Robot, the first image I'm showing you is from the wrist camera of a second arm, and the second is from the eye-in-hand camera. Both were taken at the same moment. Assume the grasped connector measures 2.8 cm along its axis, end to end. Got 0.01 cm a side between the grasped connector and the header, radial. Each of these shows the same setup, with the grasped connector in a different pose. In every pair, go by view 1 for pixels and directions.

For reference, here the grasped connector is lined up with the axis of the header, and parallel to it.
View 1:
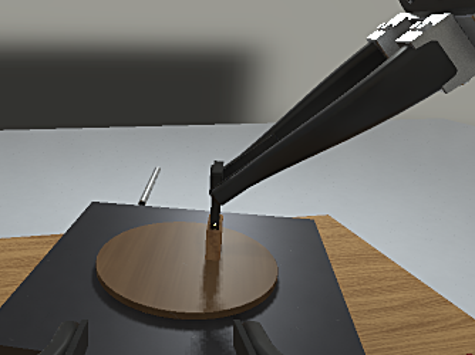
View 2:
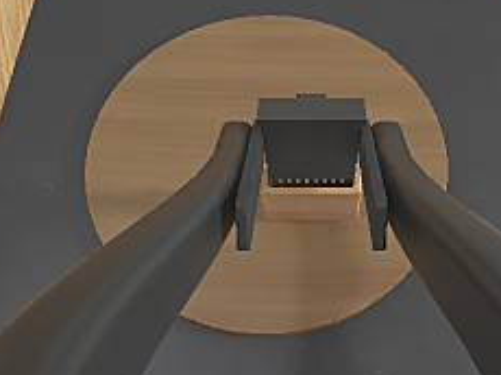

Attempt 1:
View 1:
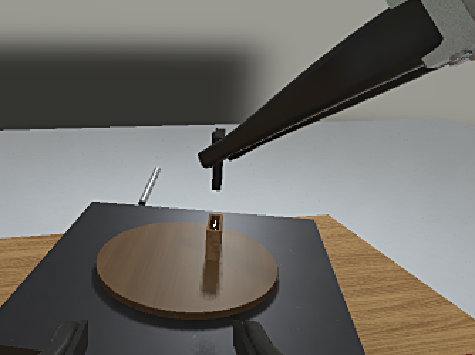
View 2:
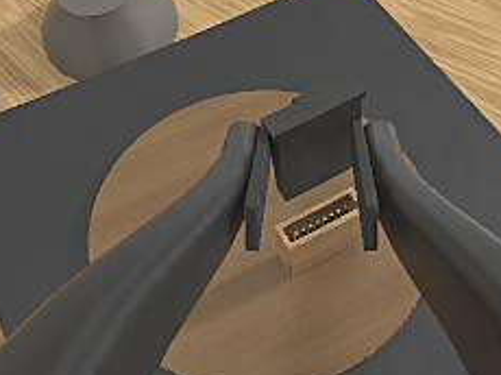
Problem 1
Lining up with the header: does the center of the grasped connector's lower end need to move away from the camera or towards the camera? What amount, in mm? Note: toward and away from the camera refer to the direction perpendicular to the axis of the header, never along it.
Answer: 0 mm
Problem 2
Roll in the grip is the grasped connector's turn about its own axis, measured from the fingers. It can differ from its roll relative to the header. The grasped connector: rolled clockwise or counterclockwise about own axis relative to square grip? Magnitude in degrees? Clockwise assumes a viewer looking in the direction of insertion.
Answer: Counterclockwise, 30.3°
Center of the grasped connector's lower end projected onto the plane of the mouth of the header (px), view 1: [215, 222]

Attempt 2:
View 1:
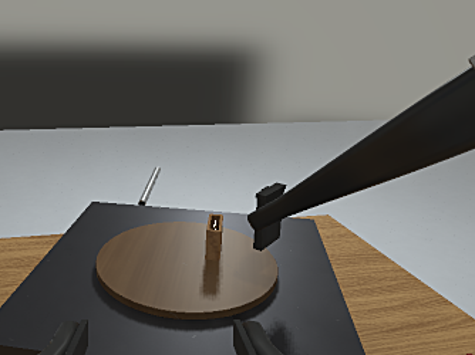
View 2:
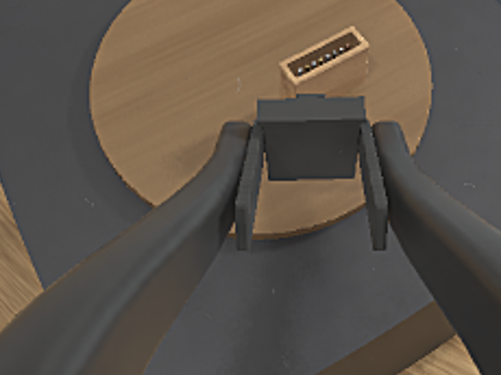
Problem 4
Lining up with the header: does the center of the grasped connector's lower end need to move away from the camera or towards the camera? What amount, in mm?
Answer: Away, 19 mm
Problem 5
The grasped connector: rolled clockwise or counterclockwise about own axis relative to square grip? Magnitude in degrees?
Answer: Counterclockwise, 1.8°
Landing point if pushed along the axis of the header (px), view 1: [266, 243]

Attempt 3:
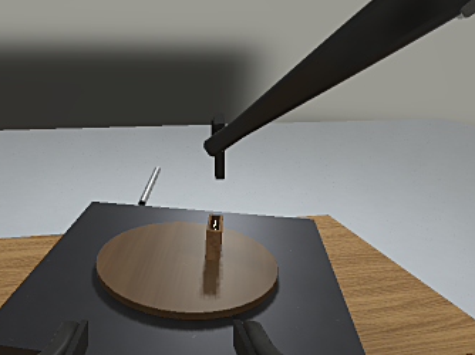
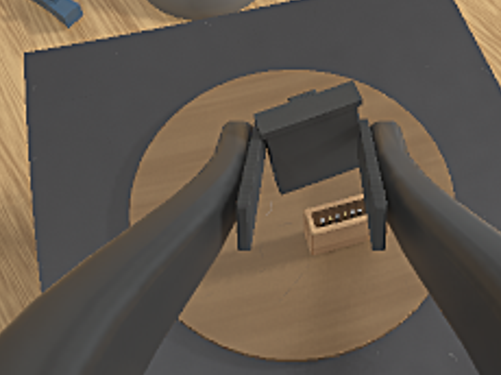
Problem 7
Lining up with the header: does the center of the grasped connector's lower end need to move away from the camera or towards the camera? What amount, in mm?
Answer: Away, 9 mm
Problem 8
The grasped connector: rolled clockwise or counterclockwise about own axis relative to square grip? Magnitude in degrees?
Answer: Counterclockwise, 20.2°
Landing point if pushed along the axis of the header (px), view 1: [216, 229]

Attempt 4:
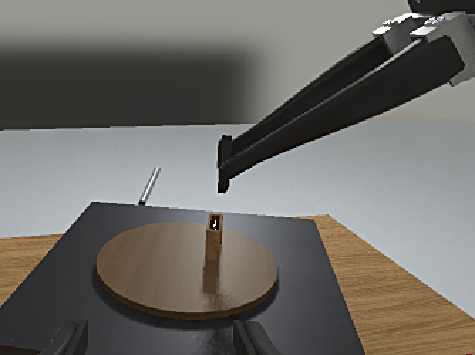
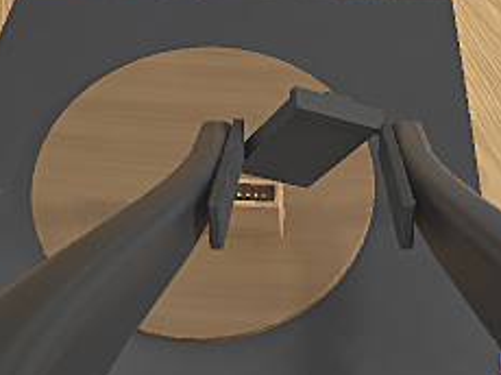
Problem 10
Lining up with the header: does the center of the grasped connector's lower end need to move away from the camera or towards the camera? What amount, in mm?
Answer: Towards, 9 mm
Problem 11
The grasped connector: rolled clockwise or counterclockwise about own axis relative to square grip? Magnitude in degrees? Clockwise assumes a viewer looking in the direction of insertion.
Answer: Counterclockwise, 5.8°
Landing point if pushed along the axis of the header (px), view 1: [221, 215]

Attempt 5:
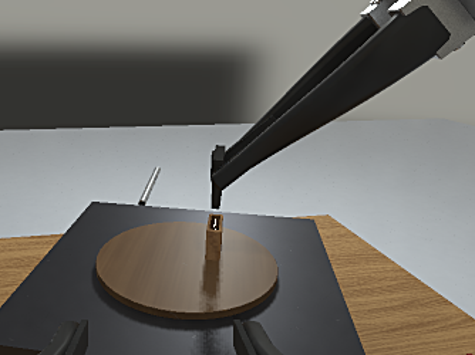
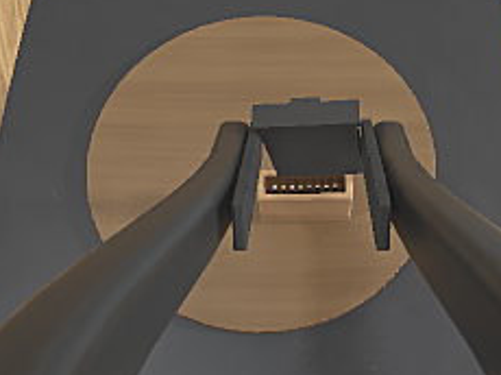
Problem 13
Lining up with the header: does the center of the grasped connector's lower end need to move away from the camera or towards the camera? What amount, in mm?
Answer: Towards, 3 mm
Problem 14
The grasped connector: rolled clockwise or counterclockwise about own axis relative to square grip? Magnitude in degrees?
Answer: 0.0°
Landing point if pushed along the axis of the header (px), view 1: [215, 219]
